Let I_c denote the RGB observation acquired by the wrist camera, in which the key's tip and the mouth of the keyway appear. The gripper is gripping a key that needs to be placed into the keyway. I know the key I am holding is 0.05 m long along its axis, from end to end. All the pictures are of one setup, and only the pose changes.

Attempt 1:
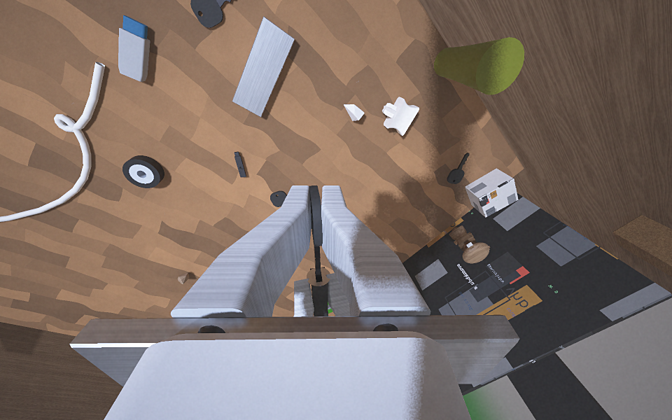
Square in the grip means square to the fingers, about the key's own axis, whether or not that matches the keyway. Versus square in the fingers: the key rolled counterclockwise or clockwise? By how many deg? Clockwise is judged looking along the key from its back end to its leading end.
counterclockwise, 8°
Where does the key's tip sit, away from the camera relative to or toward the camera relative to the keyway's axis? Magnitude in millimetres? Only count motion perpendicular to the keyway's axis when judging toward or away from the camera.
0.0 mm
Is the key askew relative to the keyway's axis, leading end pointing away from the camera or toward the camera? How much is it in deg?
0°
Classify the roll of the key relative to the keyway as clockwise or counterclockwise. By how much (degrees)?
0°
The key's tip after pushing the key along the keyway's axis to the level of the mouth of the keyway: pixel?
[318, 276]
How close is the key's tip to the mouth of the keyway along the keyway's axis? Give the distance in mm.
0.8 mm

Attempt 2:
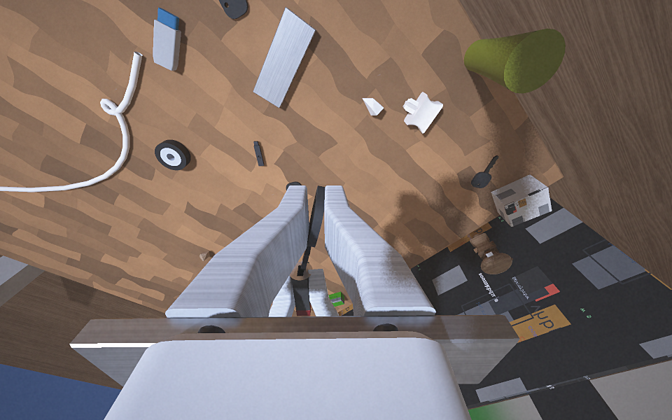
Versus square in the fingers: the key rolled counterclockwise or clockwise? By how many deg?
clockwise, 1°
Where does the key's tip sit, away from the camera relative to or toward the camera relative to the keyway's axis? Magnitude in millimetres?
away, 0.4 mm
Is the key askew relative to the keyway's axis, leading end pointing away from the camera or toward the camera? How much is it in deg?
away, 6°
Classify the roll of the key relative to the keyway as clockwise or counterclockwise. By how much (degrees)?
clockwise, 1°
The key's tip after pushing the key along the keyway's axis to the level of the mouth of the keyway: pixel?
[303, 269]
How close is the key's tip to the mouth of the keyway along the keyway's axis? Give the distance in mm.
0.8 mm

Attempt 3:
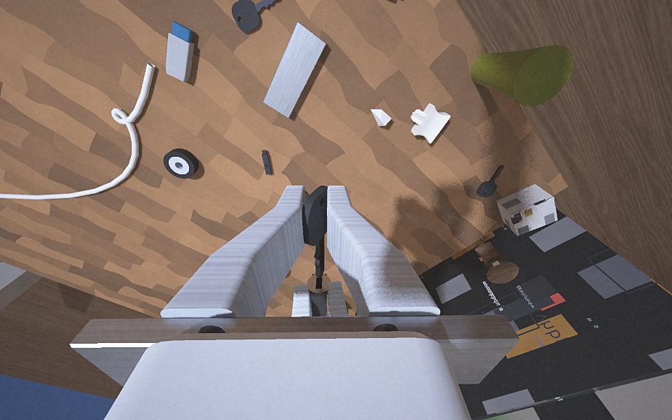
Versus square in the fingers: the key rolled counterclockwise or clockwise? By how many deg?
clockwise, 25°
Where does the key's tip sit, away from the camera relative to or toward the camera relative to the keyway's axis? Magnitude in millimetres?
toward, 0.1 mm
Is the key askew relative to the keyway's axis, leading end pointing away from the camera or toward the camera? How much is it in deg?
toward, 2°
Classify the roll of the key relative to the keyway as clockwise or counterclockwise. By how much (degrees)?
clockwise, 25°
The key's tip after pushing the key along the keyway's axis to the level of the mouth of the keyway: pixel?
[319, 283]
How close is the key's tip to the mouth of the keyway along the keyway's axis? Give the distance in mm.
5.5 mm

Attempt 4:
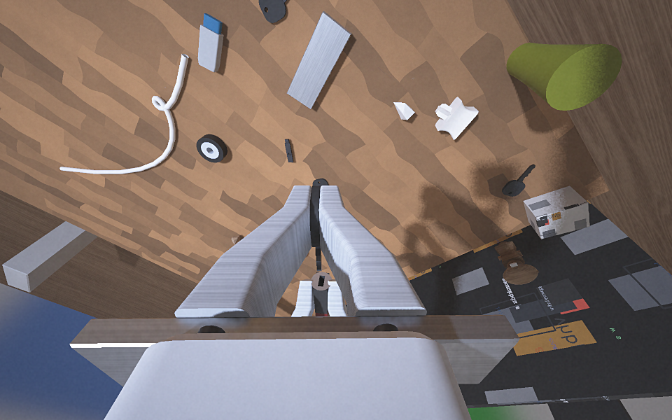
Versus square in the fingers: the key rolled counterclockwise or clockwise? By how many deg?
0°
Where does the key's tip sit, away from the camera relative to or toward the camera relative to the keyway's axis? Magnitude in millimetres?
toward, 4.5 mm
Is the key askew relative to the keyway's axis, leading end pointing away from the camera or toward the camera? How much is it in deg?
0°
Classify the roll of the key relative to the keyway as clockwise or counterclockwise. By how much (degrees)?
counterclockwise, 7°
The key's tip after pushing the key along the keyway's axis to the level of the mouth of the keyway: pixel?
[320, 287]
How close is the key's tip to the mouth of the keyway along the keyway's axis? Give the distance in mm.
17.1 mm

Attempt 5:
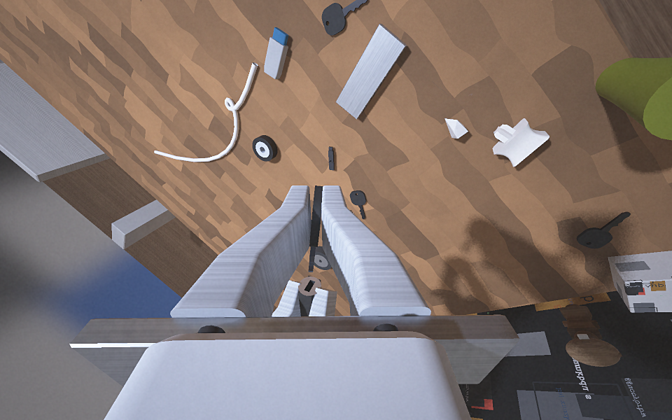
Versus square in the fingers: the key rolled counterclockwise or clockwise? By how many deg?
0°
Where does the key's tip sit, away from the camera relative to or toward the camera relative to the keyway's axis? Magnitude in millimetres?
away, 1.1 mm
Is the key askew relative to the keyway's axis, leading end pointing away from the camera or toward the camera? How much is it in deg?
away, 4°
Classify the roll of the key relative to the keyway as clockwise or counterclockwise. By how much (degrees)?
counterclockwise, 23°
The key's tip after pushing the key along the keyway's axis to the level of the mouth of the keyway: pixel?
[311, 284]
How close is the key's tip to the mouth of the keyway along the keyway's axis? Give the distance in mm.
11.2 mm

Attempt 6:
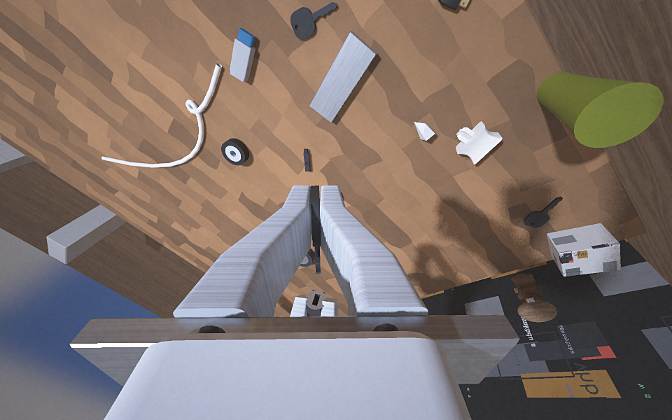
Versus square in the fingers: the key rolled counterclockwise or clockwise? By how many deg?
counterclockwise, 4°
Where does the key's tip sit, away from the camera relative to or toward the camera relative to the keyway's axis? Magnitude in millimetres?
toward, 0.4 mm
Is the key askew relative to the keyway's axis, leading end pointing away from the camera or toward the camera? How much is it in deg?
toward, 2°
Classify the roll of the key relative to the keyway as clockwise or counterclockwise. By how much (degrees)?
counterclockwise, 18°
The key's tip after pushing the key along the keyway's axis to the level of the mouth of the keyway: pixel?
[318, 300]
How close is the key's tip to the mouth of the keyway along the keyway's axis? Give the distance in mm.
27.2 mm

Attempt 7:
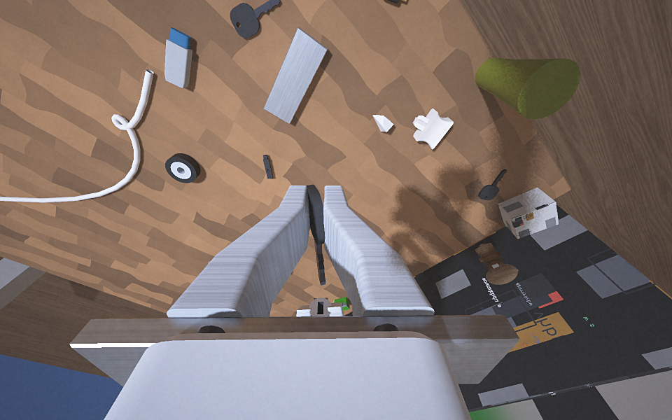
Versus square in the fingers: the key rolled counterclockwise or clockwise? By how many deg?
counterclockwise, 15°
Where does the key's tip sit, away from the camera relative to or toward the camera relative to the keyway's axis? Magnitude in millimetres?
toward, 0.2 mm
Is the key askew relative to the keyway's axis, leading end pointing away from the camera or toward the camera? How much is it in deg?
toward, 13°
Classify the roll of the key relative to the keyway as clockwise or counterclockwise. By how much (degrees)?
counterclockwise, 16°
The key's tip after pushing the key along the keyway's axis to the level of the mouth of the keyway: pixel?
[323, 308]
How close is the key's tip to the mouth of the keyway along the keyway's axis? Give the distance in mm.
21.9 mm

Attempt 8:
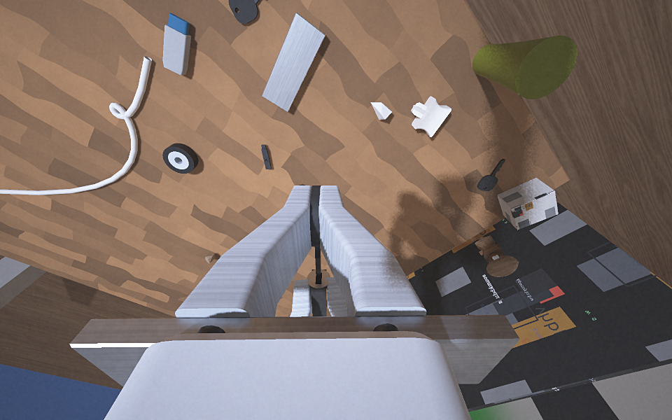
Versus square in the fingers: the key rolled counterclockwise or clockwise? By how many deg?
0°
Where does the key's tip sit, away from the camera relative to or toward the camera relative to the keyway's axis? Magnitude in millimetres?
0.0 mm
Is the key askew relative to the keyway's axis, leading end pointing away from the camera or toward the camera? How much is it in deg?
0°
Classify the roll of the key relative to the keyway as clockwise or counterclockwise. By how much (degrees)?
0°
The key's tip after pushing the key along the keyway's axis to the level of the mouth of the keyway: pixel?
[318, 278]
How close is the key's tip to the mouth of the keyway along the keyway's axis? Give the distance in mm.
3.9 mm
